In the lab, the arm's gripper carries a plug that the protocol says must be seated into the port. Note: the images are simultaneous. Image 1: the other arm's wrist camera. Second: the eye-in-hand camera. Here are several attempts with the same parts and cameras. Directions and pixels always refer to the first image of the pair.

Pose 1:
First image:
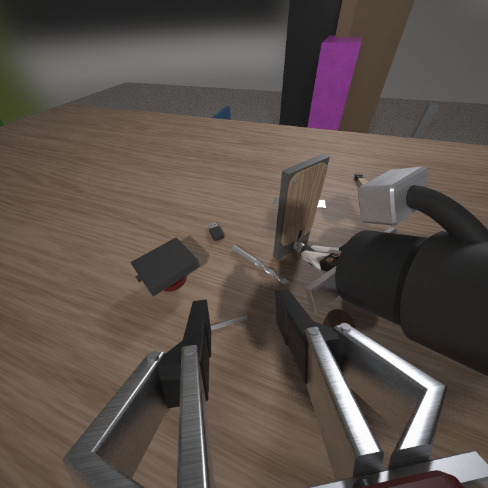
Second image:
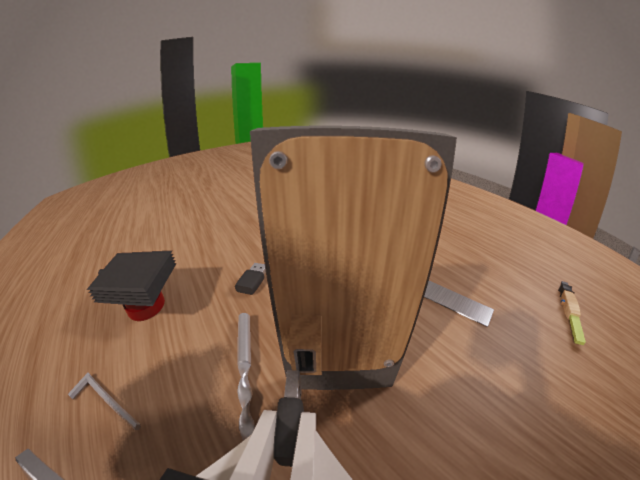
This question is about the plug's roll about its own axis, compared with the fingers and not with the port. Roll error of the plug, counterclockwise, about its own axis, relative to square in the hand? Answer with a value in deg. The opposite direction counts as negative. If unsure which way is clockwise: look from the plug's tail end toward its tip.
0
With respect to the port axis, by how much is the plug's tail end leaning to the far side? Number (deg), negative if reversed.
0
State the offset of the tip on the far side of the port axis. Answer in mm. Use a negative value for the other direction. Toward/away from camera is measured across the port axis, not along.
5.9
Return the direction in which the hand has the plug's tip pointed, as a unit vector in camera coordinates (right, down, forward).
[-0.57, -0.59, 0.57]

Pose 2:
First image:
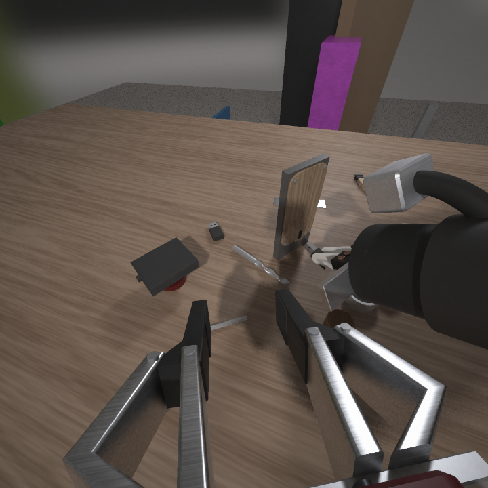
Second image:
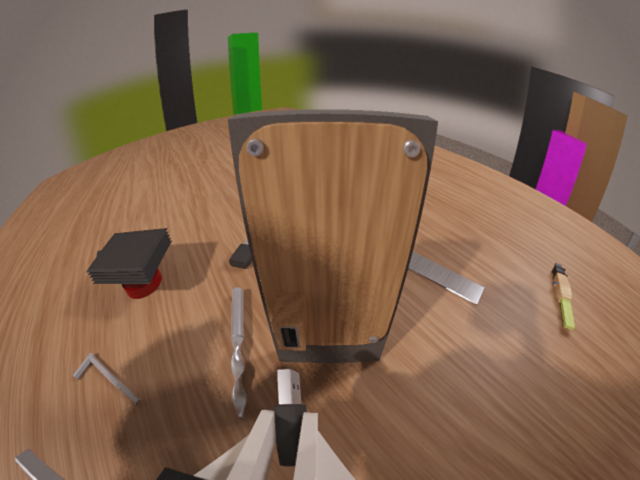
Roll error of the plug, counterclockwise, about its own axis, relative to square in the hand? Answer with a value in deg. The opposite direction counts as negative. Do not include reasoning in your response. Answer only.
9
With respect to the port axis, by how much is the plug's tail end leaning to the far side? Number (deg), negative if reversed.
17
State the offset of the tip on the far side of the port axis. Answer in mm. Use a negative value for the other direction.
4.1
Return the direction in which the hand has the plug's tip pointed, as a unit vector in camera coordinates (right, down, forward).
[-0.63, -0.72, 0.29]

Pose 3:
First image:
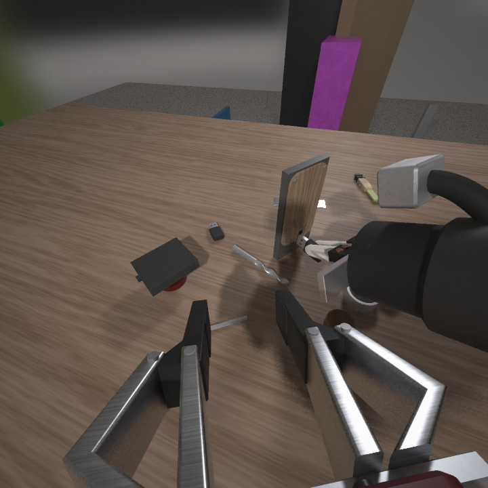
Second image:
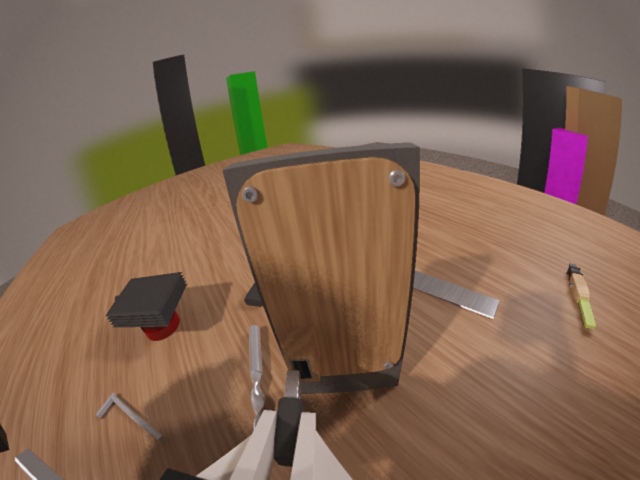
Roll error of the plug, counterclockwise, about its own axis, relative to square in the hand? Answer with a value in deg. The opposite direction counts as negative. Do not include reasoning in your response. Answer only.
0
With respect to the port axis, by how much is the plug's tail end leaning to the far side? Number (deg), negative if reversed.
0
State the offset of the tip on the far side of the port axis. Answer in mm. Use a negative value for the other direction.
-0.2
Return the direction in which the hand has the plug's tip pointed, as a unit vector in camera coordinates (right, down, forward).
[-0.57, -0.59, 0.57]

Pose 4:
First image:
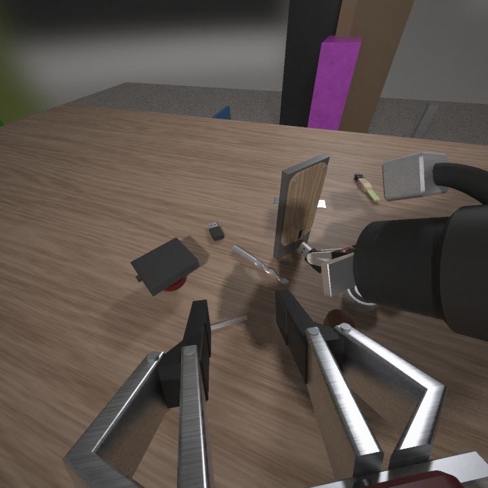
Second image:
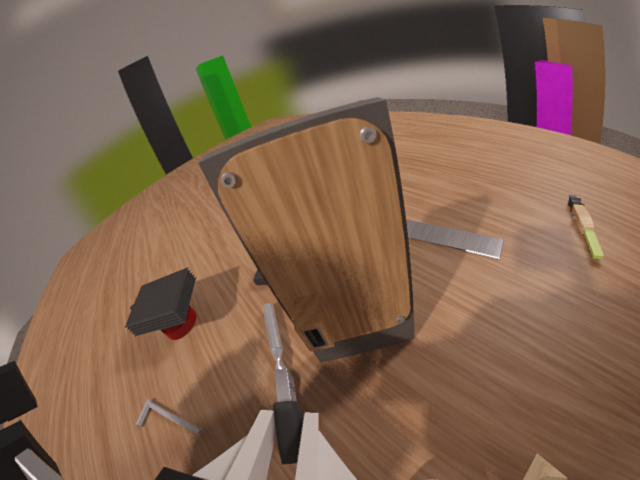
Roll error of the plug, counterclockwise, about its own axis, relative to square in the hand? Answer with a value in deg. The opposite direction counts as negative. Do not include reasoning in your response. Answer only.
4
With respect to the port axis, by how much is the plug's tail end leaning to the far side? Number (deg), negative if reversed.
8
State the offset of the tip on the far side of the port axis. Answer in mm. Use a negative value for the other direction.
-8.3
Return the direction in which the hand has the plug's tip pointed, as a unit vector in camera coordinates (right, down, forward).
[-0.61, -0.66, 0.44]

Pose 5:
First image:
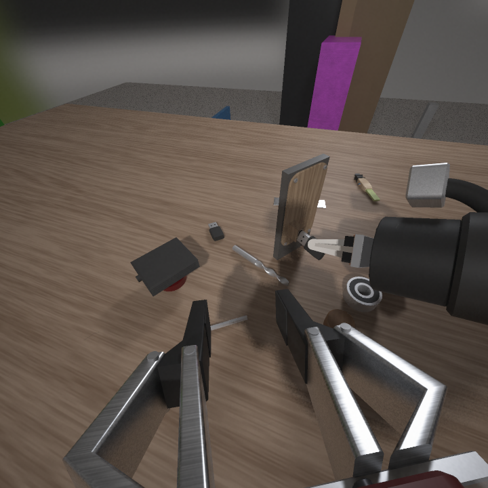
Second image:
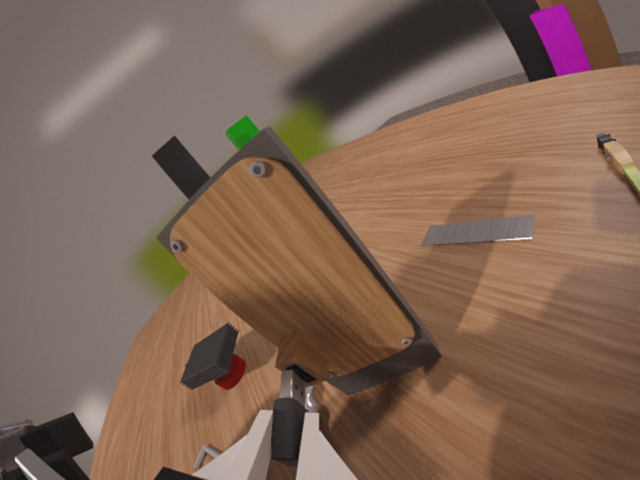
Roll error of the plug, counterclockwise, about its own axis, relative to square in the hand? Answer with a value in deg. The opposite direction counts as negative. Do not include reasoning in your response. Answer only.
19
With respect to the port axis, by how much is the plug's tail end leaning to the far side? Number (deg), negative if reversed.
3
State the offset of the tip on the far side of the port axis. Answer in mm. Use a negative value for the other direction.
-2.7
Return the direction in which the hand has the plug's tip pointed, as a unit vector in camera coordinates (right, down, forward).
[-0.59, -0.61, 0.52]
